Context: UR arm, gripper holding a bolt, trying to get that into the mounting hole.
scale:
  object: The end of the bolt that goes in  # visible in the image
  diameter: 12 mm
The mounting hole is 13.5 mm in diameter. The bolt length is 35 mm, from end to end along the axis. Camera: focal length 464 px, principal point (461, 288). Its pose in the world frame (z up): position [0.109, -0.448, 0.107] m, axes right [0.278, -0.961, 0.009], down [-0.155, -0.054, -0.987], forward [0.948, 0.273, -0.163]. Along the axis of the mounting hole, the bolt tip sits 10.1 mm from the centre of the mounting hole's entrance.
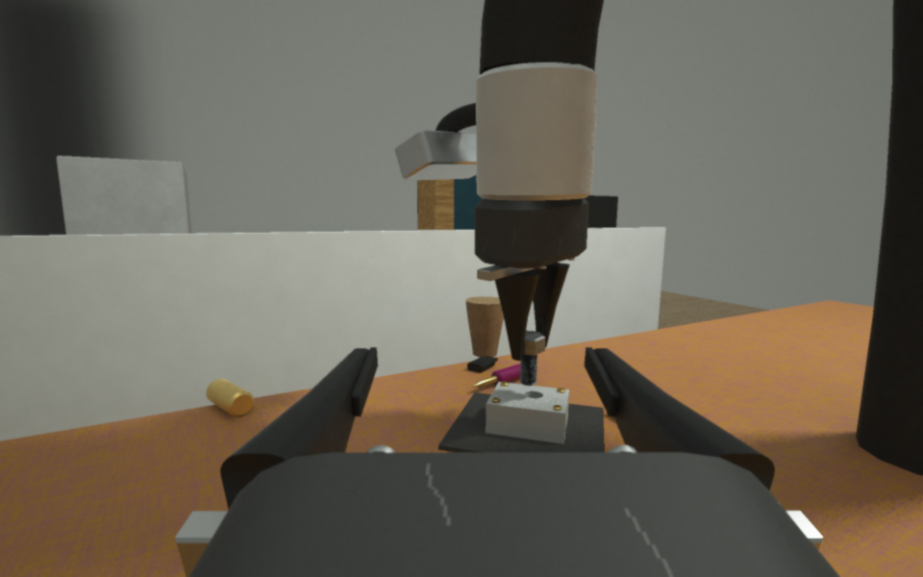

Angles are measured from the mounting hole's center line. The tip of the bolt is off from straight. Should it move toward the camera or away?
toward
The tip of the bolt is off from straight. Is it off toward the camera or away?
away
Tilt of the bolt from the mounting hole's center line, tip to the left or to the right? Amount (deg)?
1° right
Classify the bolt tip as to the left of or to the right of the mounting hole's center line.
left
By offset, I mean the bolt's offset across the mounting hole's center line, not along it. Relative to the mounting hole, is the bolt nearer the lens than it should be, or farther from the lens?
Nearer
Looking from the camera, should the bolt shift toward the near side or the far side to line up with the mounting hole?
Far side
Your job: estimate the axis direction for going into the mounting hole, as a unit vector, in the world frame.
[0.00, 0.00, -1.00]
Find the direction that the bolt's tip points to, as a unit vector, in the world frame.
[0.09, 0.00, -1.00]
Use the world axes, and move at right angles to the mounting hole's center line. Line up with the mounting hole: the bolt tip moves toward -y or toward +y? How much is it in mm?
3.5 mm -y
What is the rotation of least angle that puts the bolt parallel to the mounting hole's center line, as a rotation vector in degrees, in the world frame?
[0, 5, 0]
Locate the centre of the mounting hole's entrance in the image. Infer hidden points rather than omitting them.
(533, 394)
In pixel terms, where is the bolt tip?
(528, 382)
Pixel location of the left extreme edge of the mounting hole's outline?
(524, 394)
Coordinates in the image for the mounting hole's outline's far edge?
(533, 391)
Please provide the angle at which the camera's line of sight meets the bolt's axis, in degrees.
65
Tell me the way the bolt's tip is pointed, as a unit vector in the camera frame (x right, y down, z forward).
[0.02, 0.97, 0.24]
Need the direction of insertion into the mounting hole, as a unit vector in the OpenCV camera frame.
[-0.01, 0.99, 0.16]
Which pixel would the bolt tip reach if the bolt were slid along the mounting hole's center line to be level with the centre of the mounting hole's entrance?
(527, 396)
